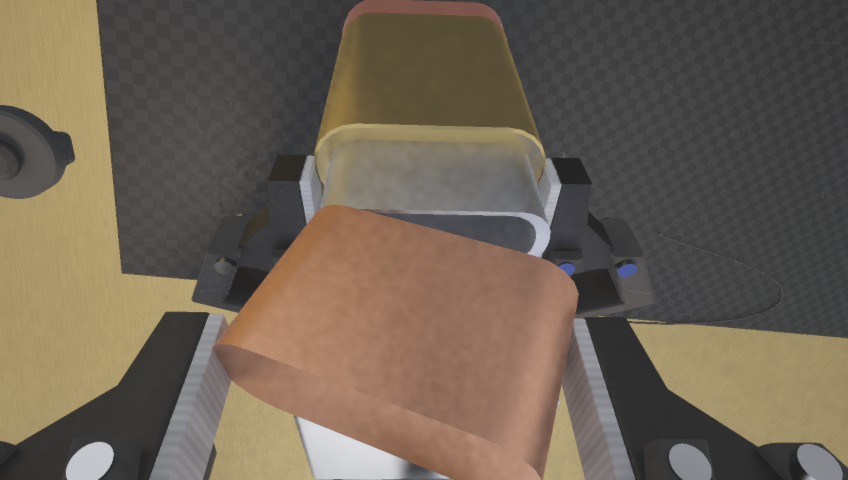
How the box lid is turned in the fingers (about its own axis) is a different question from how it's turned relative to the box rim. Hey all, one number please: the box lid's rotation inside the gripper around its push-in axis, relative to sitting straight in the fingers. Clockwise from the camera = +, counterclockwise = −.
-3°

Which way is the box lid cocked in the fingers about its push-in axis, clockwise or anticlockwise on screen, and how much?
anticlockwise, 3°

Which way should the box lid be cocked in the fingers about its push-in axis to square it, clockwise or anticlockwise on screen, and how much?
clockwise, 3°

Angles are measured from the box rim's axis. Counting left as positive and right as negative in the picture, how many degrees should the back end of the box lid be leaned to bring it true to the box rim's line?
-22°

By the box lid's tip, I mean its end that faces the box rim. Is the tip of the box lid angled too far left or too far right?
Too far right

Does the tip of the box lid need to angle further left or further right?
Further left

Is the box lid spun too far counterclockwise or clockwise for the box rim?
Counterclockwise

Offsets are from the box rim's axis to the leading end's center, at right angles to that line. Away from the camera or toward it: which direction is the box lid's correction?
Away from the camera.

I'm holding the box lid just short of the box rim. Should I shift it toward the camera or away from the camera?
I should shift it away from the camera.

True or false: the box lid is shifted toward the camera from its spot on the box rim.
True
